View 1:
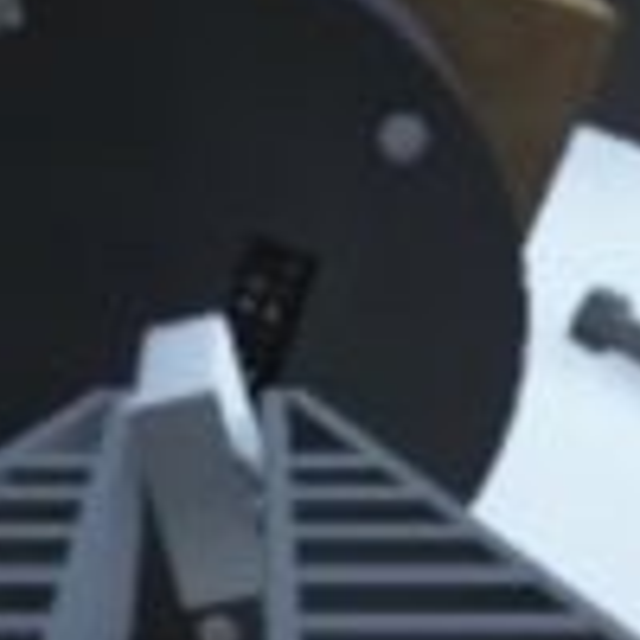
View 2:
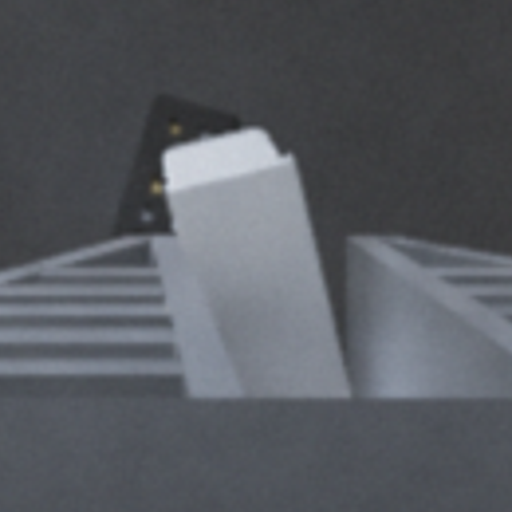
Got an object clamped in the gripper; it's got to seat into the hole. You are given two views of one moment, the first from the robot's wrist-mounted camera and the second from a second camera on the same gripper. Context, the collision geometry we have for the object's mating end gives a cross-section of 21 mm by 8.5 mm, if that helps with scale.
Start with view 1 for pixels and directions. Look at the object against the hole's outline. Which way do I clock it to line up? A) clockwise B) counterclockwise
A

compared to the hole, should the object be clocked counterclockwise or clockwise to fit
clockwise

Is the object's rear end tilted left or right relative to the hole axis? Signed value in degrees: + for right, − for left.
0

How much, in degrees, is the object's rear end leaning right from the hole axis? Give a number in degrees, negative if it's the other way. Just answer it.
0

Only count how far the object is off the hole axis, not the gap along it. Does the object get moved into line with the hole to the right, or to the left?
right

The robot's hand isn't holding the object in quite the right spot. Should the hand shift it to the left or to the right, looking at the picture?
It should shift it to the right.

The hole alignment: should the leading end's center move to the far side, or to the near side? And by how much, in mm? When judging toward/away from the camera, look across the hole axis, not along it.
0.7 mm to the near side

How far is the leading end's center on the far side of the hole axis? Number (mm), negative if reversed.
+0.7

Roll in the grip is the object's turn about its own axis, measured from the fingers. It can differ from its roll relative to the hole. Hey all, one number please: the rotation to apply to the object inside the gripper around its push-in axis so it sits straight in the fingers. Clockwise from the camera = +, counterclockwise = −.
14°
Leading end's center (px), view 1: (207, 410)
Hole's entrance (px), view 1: (257, 324)
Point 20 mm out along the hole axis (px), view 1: (257, 395)
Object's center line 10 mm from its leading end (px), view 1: (204, 454)
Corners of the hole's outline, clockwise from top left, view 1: (248, 232), (322, 254), (265, 411), (195, 391)
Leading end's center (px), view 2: (243, 263)
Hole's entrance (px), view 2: (167, 210)
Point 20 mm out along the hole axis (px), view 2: (176, 261)
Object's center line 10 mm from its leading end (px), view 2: (254, 296)
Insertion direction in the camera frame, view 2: [0.00, 0.00, 1.00]
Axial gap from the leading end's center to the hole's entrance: 22.6 mm
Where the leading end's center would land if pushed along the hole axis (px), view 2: (222, 205)
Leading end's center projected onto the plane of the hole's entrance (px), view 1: (213, 328)
